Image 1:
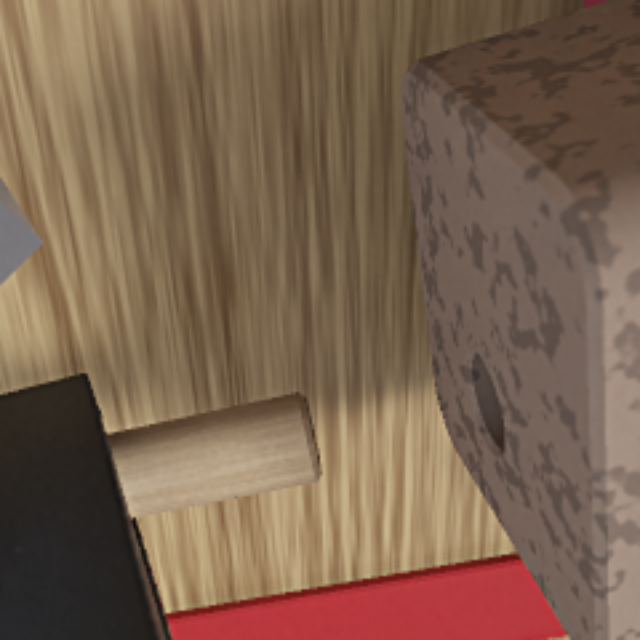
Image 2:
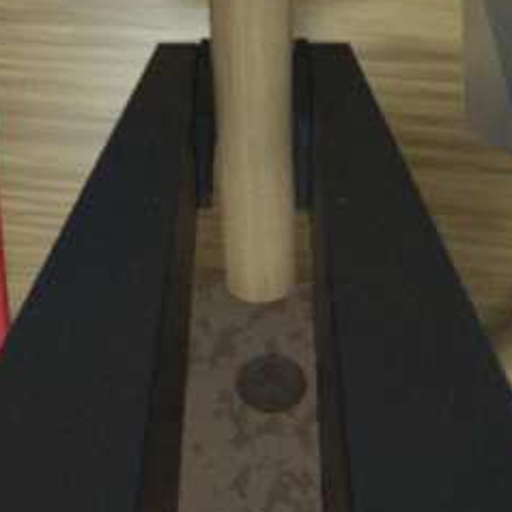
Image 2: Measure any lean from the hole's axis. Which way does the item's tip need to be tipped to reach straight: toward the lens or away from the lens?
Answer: Away from the lens, by 8°.
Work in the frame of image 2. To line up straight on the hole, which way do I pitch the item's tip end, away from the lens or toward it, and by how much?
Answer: Away from the lens, 8°
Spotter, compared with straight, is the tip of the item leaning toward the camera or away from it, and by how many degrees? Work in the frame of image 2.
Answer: Toward the camera, 8°
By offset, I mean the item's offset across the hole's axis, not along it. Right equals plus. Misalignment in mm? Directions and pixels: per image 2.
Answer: -2.0 mm
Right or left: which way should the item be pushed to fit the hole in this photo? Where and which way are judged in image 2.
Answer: It should be pushed to the right.
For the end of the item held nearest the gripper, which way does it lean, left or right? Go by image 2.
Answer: left
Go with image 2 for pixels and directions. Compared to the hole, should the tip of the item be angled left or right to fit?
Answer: Left.
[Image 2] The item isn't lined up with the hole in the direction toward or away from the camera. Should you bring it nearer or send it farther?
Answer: Nearer
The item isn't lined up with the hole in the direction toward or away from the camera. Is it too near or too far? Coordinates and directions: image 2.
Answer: Too far
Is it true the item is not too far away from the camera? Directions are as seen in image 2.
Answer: No
